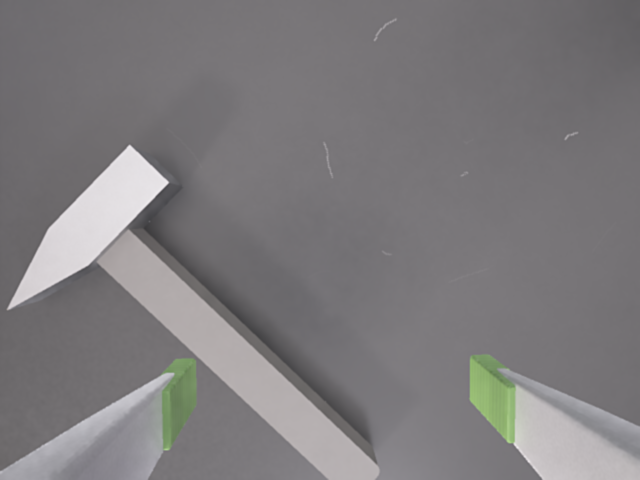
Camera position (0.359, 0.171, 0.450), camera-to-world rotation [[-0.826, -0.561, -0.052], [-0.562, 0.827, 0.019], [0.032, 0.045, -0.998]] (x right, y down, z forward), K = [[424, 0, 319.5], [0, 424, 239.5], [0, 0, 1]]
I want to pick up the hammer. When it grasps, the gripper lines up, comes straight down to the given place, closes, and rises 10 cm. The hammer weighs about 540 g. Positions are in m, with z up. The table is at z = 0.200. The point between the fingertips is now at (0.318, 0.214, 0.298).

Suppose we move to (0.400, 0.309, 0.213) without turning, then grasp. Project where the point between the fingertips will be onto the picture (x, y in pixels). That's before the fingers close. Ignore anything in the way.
(108, 383)

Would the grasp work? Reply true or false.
false

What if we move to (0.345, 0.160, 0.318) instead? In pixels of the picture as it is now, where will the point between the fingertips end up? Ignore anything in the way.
(365, 218)

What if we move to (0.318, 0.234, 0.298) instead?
(303, 425)
